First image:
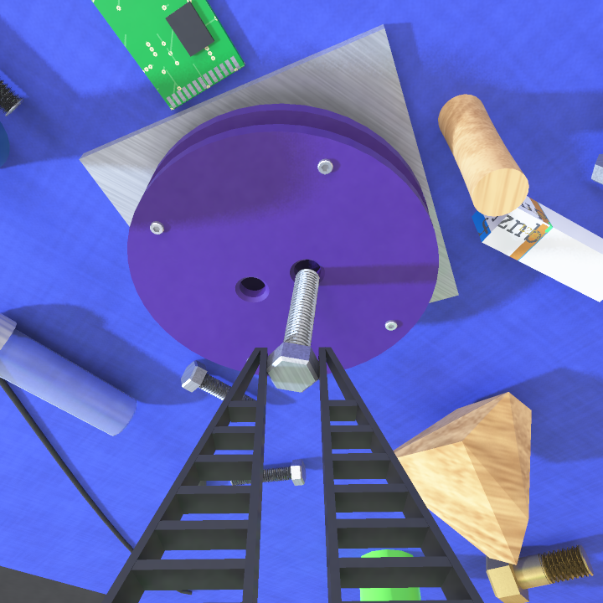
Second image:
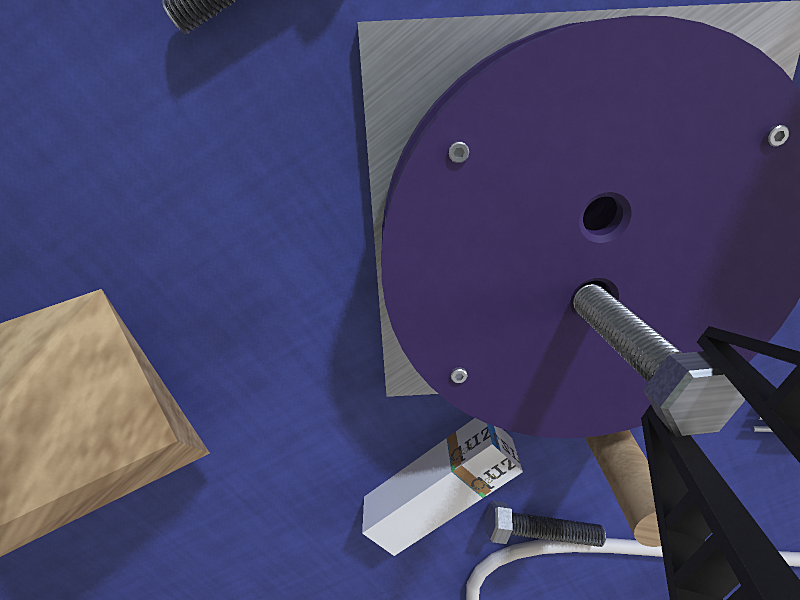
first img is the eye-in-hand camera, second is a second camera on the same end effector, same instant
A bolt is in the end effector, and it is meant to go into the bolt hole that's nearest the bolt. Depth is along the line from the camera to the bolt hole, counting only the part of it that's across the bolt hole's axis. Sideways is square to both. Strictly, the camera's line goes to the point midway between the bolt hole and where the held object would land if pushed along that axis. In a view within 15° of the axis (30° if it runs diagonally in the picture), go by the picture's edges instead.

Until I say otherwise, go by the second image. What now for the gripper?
Swing the bolt's back end 5° left, pivoting on its tip. Move the bolt 0.0009 m right and 0.0014 m farther from the camera. Then guide it straight in.

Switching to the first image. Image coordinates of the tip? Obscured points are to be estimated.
(307, 278)

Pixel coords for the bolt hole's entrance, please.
(307, 273)

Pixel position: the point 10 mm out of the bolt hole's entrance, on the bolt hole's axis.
(306, 293)

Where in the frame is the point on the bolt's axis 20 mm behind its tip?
(301, 317)

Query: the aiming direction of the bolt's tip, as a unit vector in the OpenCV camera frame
[0.11, -0.63, 0.77]

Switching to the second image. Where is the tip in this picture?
(588, 299)

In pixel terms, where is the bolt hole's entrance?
(594, 300)

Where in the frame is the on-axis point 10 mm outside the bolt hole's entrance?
(610, 320)

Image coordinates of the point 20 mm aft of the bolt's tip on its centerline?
(631, 337)

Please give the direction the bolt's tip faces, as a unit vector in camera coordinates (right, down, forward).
[-0.11, -0.39, 0.92]

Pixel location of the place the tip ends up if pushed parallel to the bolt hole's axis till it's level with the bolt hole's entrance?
(588, 298)

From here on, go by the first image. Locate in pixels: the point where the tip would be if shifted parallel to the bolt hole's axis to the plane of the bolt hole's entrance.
(307, 277)

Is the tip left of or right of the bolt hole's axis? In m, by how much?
0.0001 m right
